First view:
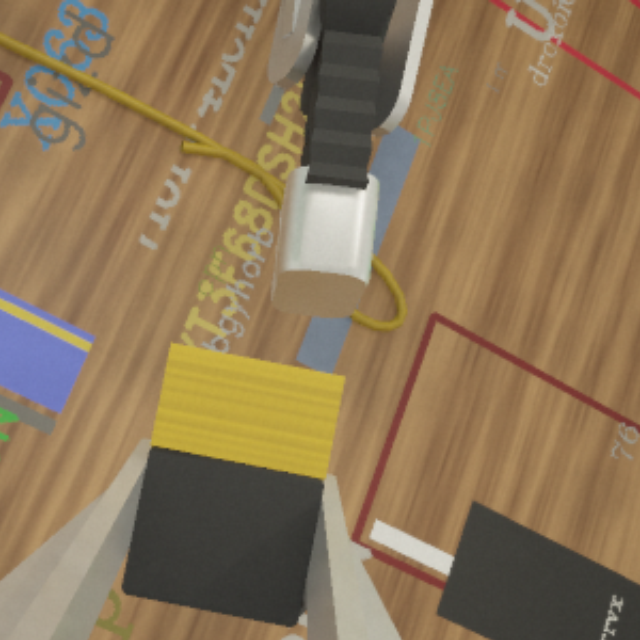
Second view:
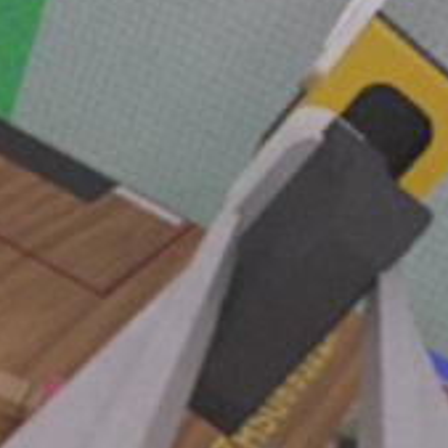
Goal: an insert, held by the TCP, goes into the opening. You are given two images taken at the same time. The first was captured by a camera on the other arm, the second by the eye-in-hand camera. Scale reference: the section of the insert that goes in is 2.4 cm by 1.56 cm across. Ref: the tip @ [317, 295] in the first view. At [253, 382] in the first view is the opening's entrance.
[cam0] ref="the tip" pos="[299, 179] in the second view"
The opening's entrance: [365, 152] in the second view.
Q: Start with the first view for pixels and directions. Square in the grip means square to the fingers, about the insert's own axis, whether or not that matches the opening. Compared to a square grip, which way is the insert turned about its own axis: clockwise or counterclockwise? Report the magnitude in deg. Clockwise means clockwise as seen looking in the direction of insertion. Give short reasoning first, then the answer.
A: Across its tip, its midline runs from [274, 290] to [359, 300]
Square in the fingers, that would run from [282, 283] to [350, 306]
So it's rolled about 29° clockwise
Answer: Clockwise, 29°

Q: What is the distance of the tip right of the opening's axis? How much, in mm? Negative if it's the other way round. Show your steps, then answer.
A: Tip at [317, 295], opening at [253, 382]
Gap along the axis ≈ 18.6 mm
Pushed straight in, it lands at [296, 399]
Its miss has a component of 45.8 px right
Scale that way ≈ 5.9 px/mm
Offset = 45.8 / 5.9 = 7.8 mm
Answer: 7.8

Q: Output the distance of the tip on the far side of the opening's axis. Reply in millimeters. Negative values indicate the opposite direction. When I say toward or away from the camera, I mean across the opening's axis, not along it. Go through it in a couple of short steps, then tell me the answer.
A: The first view: tip at [317, 295], opening at [253, 382]
The second view: tip at [299, 179], opening at [365, 152]
Let g be the gap along the axis, d the offset away from the first view's camera, and s the offset to the right in the first view
s ≈ 7.8 mm
In the first view it looks 16.8 mm out along the axis: 0.98 g - 0.2 d + 0.01 s = 16.8
In the second view it looks 4.2 mm out along the axis: 0.22 g + 0.72 d - 0.65 s = 4.2
Solving: g = 18.5 mm, d = 7.2 mm
Answer: 7.2

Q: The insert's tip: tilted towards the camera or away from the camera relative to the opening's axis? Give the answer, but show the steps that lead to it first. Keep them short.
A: Tip at [317, 295]
50 mm back along its center line: [347, 27]
If it were straight, that would be at [370, 23]
The difference has a component of 7.6 px away from the camera
At about 3.34 px/mm, that's 7.6 / 3.34 = 2.3 mm
Its rear end leans asin(2.3 / 50) = 3° that way, so its tip points towards the camera
Answer: Towards

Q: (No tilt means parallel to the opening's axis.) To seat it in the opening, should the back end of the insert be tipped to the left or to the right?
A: right

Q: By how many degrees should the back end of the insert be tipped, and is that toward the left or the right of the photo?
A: 4°, toward the right.
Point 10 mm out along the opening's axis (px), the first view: [265, 324]
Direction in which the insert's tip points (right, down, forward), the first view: [-0.12, 0.99, -0.10]
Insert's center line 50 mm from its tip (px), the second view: [288, 314]
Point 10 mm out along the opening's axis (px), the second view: [365, 165]
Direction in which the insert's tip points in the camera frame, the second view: [0.04, -0.42, 0.91]
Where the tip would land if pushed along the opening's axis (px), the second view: [305, 153]
